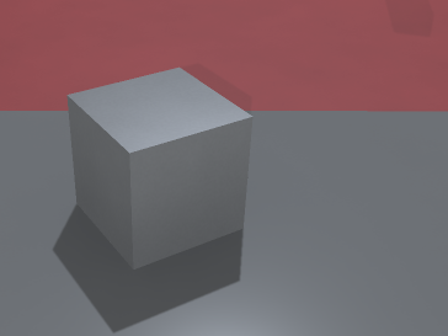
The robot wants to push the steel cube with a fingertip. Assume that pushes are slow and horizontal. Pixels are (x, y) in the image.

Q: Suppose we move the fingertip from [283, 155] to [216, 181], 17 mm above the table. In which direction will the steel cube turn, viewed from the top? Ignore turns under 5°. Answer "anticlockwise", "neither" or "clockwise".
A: clockwise
